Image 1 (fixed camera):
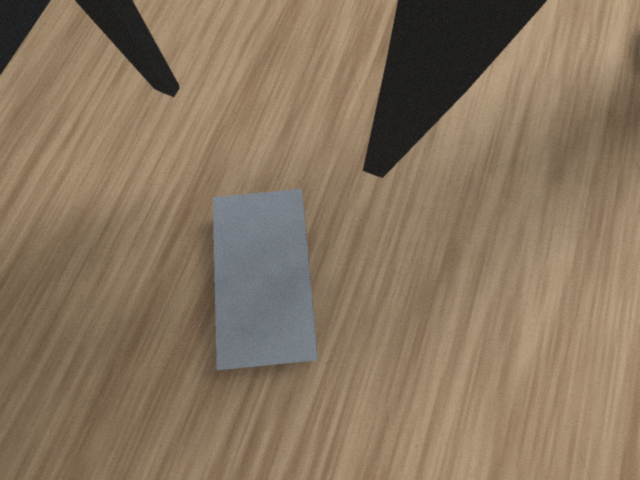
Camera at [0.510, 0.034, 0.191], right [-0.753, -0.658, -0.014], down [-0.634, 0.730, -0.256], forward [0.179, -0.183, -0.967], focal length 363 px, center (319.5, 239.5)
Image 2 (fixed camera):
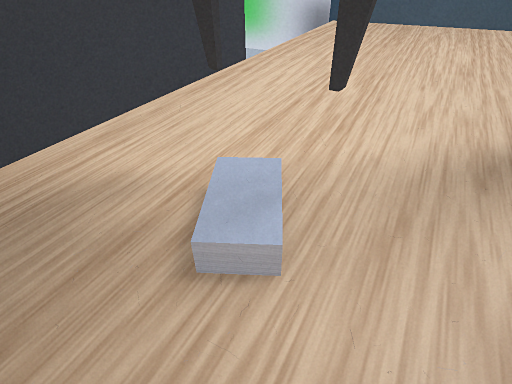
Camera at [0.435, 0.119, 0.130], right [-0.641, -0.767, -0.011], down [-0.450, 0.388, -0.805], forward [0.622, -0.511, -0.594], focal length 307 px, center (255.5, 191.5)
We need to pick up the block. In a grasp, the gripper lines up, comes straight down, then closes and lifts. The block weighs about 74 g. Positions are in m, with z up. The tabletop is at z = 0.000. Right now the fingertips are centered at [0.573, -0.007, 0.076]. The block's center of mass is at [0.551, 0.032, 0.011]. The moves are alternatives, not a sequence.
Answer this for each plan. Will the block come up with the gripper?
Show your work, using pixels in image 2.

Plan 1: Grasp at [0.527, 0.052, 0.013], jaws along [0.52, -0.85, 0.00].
Open fingertips: [213, 304] and [265, 201]
Their height above the table: 0.013 m
Way in: a finger hits the block at [264, 183].
Answer: No

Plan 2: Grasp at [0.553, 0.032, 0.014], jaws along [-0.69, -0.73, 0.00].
Open fingertips: [181, 201] and [305, 204]
Their height above the table: 0.014 m
Way in: clear.
The fingers overlap it by 0.009 m from their tips.
Width at the pads: 0.043 m
Once gripped, the pads press on it head-on.
Weight: about 74 g
Center of mass: [244, 207], 0.001 m horizontally from the middle of where it's gripped
The pads can hold that.
Answer: Yes
